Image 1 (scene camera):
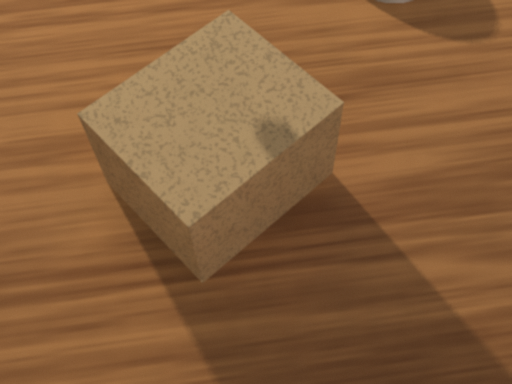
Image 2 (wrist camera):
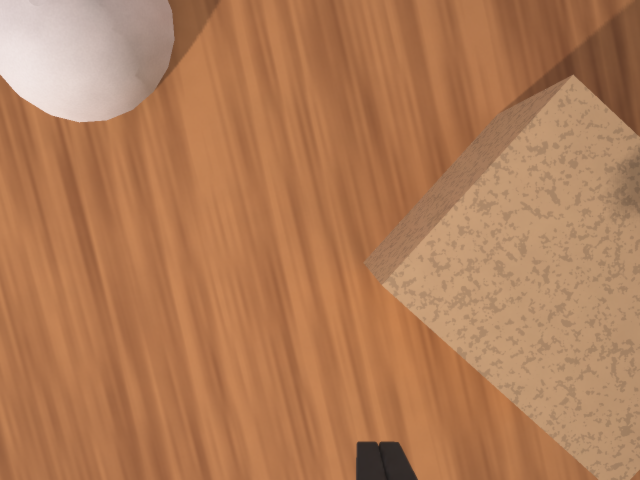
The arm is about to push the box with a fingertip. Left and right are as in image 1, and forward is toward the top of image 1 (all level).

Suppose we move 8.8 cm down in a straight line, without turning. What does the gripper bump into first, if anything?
Nothing
